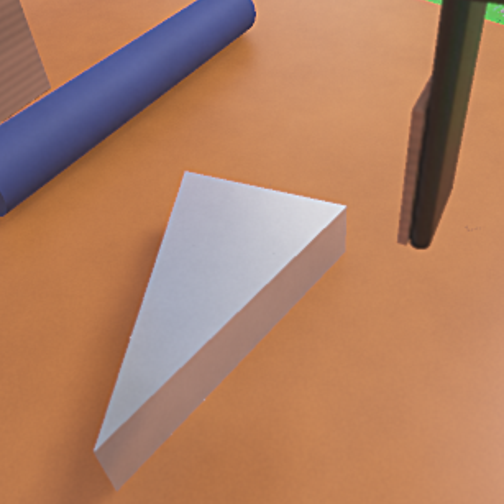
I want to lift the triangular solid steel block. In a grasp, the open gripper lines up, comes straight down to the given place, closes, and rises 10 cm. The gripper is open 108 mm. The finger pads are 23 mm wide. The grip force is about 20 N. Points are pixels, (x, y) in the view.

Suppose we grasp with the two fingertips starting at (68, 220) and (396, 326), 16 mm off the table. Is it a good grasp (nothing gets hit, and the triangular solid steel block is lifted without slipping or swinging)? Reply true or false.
true
